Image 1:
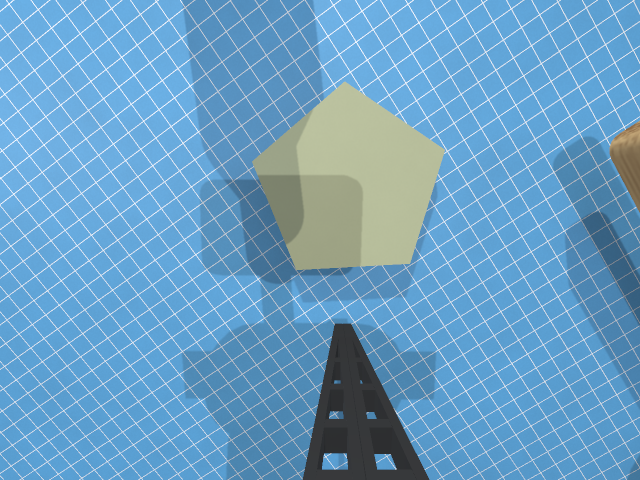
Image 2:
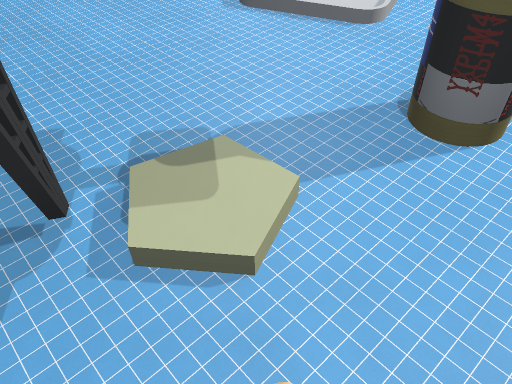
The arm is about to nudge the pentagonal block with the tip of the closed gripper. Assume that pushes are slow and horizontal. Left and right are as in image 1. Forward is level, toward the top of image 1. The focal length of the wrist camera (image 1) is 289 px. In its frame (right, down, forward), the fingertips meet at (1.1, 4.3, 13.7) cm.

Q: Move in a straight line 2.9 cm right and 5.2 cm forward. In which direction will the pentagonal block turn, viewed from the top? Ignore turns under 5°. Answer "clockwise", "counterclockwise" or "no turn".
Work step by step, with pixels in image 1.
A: The push goes from (342, 330) to (407, 222).
In image 1, it goes mostly up.
The center of mass is at (348, 188).
The push's line passes right of the center of mass.
Pushing up, right of the center of mass, turns it counterclockwise.
Answer: counterclockwise
